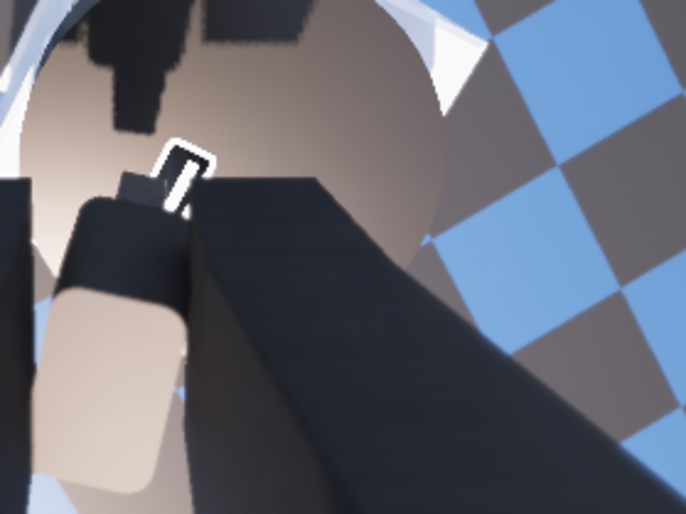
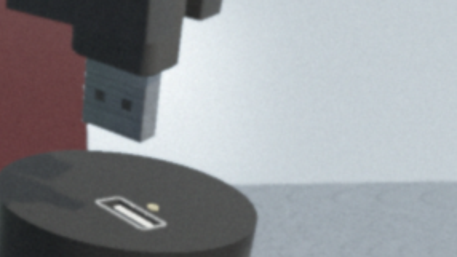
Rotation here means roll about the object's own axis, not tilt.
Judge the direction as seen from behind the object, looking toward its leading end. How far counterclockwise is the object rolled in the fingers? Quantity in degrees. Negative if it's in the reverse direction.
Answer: -11
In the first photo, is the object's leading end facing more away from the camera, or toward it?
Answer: Away
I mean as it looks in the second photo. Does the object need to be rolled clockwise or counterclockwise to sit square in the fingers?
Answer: Counterclockwise
